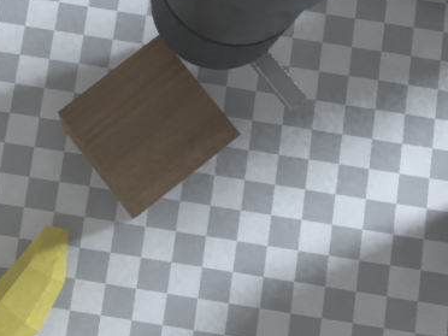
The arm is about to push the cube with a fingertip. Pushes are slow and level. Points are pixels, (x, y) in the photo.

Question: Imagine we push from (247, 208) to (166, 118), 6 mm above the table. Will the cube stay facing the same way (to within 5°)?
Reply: No
